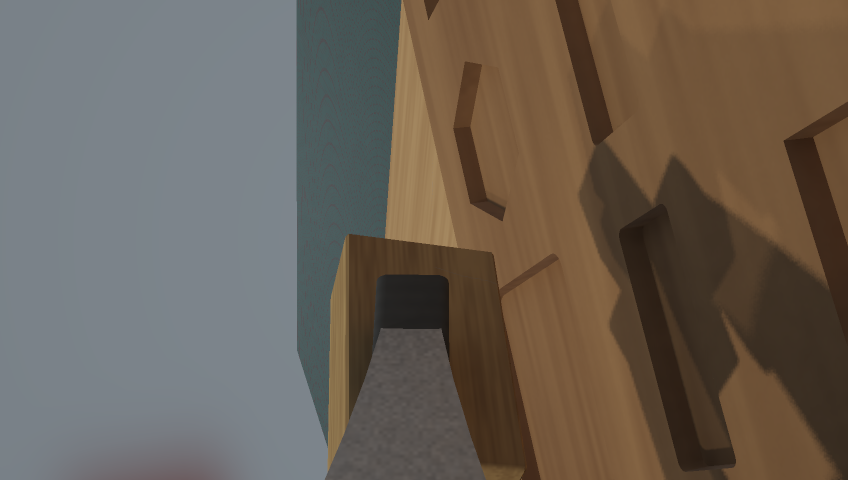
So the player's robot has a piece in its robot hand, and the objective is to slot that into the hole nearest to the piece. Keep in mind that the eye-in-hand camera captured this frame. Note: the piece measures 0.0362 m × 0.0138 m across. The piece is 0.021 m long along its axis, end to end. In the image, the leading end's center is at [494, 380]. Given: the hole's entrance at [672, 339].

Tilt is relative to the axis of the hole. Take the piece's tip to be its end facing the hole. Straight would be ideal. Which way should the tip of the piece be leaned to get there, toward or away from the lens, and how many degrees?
Away from the lens, 3°

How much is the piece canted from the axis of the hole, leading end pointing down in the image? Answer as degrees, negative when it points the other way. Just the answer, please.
16

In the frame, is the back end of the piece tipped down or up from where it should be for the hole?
up

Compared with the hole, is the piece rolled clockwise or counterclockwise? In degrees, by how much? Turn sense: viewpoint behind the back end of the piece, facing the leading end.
Counterclockwise, 30 deg

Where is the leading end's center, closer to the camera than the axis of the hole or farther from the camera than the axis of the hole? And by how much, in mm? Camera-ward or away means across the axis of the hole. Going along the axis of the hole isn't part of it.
Closer, 1.4 mm

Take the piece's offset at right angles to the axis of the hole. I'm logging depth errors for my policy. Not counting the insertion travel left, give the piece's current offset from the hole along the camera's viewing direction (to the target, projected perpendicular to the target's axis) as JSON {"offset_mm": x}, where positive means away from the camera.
{"offset_mm": -1.4}
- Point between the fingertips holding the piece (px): [413, 358]
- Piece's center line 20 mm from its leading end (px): [347, 365]
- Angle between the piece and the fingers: 87 deg
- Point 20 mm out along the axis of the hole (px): [547, 363]
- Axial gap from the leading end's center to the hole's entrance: 28.7 mm
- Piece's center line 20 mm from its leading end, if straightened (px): [350, 408]
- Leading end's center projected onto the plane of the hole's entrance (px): [679, 345]
